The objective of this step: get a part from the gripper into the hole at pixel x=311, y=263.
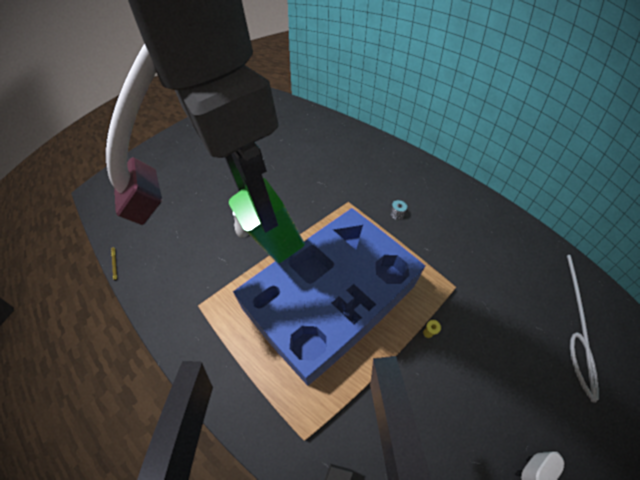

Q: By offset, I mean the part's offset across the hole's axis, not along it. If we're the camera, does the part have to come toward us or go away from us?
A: toward us
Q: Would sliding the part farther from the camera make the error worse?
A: Yes
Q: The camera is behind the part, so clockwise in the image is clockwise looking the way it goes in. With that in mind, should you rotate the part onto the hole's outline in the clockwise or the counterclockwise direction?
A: Rotate it in the counterclockwise direction.
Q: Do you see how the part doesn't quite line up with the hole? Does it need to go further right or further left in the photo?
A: It needs to go further right.
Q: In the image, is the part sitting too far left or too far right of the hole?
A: Left
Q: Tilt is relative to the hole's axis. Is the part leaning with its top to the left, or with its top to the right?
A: Top to the left
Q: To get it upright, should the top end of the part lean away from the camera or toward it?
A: away
